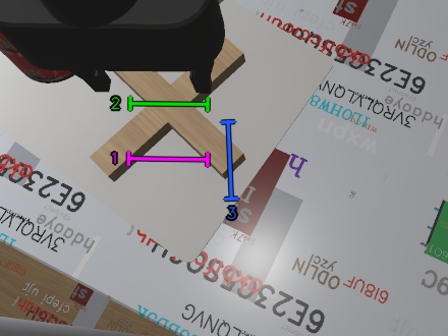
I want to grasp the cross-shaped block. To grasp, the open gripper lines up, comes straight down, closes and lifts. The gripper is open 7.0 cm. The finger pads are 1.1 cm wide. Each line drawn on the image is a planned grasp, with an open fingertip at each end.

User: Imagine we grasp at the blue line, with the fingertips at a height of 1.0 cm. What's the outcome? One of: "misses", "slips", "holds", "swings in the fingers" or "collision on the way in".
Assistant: slips
